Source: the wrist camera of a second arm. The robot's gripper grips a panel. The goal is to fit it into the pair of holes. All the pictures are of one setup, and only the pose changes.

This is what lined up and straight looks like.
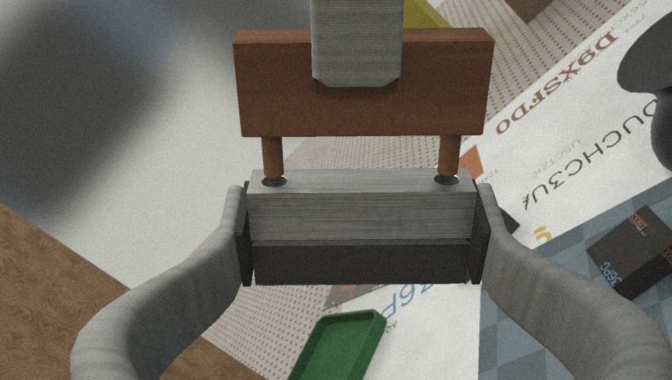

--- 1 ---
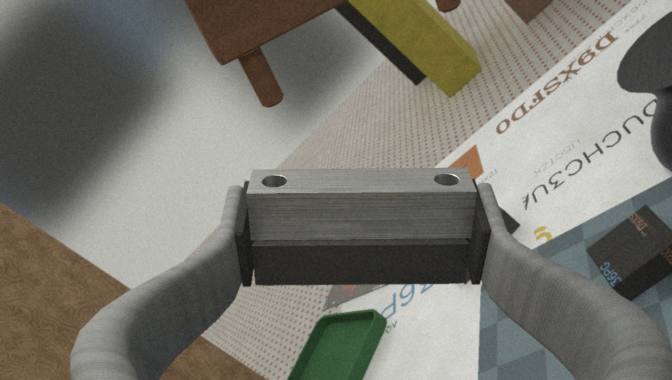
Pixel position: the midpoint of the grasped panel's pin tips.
[364, 54]

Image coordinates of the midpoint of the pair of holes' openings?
[360, 180]

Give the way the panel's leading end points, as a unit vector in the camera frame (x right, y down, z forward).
[0.39, 0.80, 0.46]

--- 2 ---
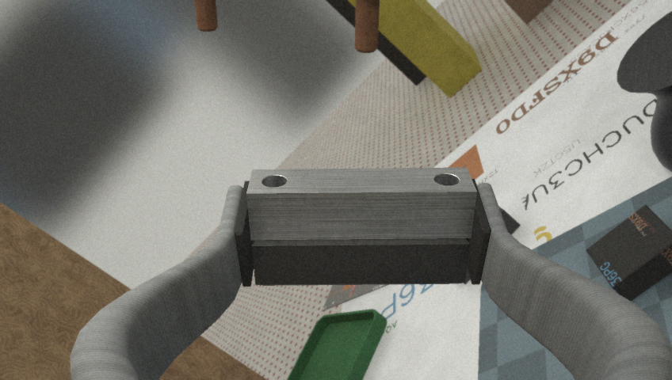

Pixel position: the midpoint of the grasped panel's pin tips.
[281, 39]

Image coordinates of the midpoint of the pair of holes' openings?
[360, 180]

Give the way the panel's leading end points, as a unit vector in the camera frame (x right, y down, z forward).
[-0.01, 0.89, 0.46]

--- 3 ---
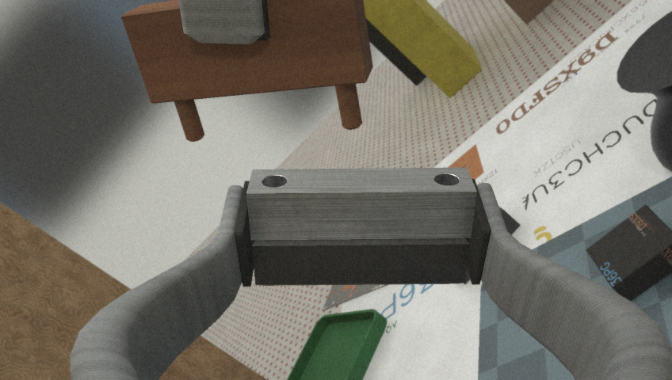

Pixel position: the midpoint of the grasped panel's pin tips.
[271, 132]

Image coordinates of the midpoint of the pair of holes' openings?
[360, 180]

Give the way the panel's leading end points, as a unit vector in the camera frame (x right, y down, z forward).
[0.17, 0.86, 0.48]

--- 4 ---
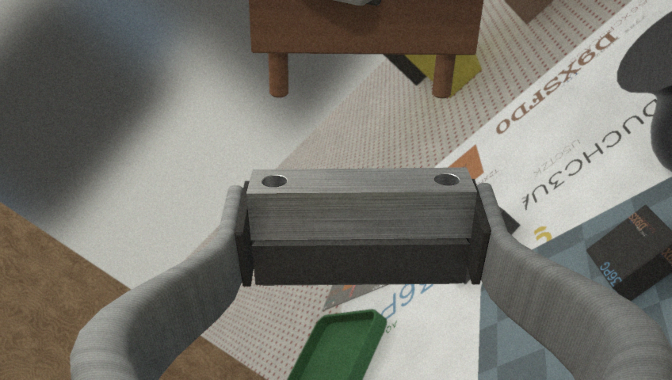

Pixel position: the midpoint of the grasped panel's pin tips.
[360, 95]

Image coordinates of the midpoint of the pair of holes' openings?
[360, 180]

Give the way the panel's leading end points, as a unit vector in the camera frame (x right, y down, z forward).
[-0.02, 0.87, 0.49]

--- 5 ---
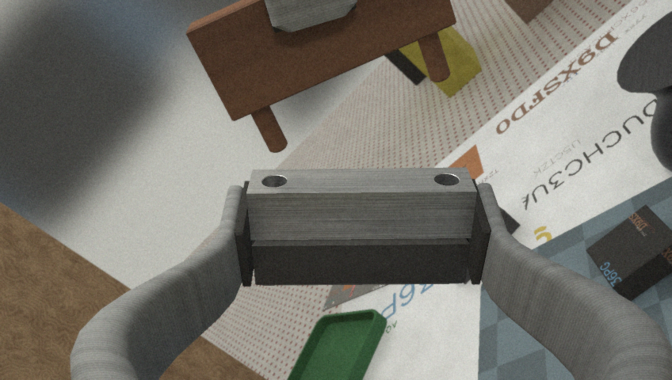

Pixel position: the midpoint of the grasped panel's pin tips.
[359, 114]

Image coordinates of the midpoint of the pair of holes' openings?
[360, 180]

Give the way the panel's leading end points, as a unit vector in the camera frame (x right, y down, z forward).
[0.38, 0.81, 0.45]

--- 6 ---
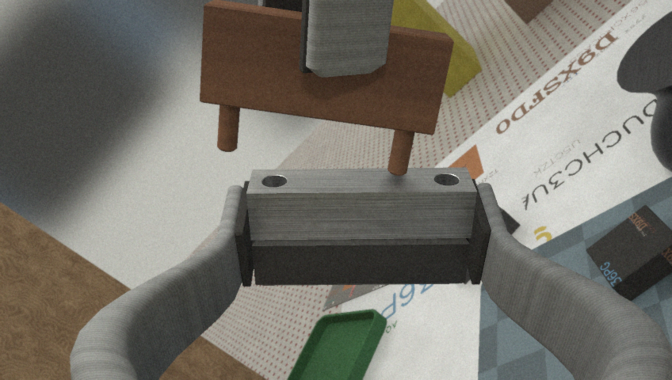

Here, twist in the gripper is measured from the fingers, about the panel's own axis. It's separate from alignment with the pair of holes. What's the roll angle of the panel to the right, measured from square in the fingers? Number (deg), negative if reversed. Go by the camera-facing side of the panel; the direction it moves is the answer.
-29

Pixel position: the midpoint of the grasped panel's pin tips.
[312, 161]

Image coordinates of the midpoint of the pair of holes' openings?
[360, 180]

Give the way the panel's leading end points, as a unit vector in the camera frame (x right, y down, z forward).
[-0.14, 0.91, 0.40]

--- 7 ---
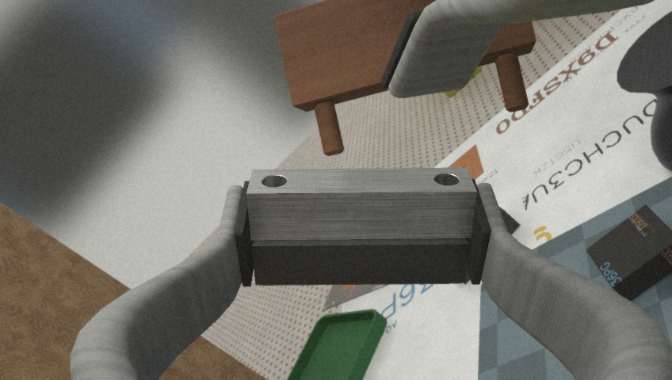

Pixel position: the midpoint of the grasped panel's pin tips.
[423, 133]

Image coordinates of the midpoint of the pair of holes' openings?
[360, 180]

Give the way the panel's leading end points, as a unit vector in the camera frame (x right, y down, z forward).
[0.21, 0.98, -0.03]
